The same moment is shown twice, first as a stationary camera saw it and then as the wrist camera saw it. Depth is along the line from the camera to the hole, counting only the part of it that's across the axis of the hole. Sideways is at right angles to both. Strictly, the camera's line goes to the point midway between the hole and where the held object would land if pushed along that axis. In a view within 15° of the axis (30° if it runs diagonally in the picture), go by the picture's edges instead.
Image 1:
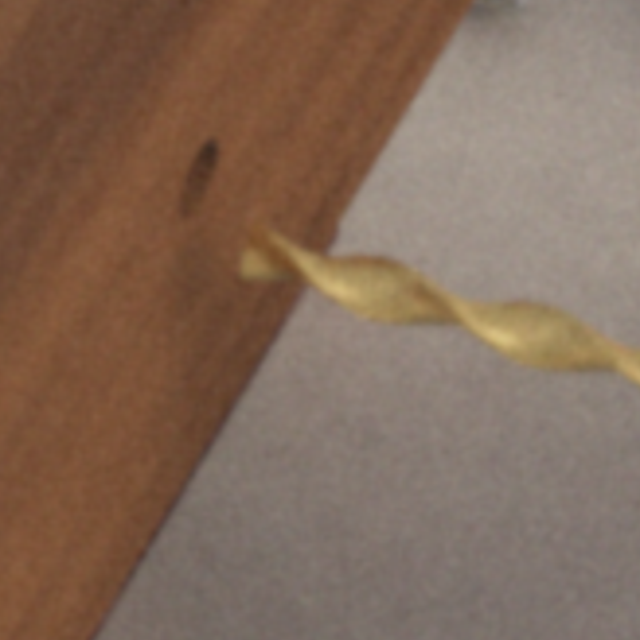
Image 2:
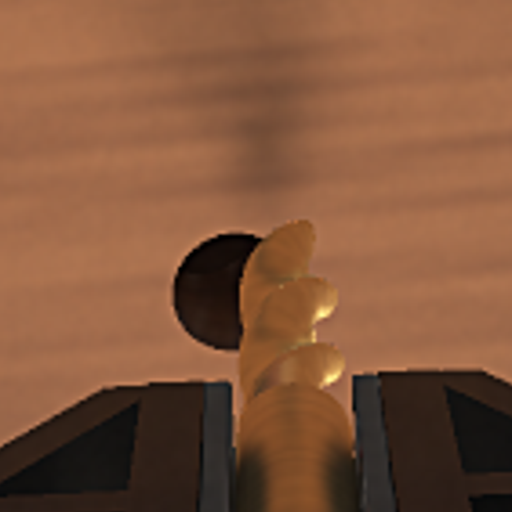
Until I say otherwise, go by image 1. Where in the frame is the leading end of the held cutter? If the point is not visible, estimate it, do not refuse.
(248, 250)

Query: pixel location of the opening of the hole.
(198, 180)

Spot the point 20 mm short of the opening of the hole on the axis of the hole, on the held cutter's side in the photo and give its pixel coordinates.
(437, 270)

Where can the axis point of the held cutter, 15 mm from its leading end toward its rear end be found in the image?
(436, 305)

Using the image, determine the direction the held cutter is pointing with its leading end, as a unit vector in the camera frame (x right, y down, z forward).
[-0.95, -0.27, 0.13]

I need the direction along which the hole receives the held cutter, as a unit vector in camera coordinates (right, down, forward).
[-0.91, -0.33, 0.27]

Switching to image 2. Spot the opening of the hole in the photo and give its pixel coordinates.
(234, 292)

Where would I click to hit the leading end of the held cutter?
(287, 261)

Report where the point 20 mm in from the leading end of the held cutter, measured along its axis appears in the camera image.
(291, 361)

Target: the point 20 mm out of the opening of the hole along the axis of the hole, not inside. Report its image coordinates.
(290, 414)

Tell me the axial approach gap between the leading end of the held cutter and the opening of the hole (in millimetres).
5.3

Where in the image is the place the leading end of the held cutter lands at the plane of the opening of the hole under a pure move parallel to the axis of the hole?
(272, 233)

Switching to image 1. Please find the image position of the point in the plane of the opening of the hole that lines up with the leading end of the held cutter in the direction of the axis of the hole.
(186, 226)

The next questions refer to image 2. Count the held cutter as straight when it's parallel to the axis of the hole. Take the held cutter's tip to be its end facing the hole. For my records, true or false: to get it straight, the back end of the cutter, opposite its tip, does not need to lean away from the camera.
False

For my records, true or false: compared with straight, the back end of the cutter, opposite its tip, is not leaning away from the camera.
True

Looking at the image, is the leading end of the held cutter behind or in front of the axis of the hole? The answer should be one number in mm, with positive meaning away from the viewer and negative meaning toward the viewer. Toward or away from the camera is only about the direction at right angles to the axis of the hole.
-2.1

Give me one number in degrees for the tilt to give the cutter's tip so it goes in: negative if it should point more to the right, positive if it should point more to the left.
+5.9°

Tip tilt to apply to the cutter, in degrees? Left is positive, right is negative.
+5.9°

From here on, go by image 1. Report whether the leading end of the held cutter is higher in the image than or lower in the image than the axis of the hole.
lower

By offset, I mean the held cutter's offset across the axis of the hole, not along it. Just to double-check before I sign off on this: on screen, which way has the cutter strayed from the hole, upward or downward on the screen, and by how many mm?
Downward, 3.6 mm

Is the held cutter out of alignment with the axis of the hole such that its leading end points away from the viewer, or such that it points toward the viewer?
toward

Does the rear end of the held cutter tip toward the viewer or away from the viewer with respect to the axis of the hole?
away
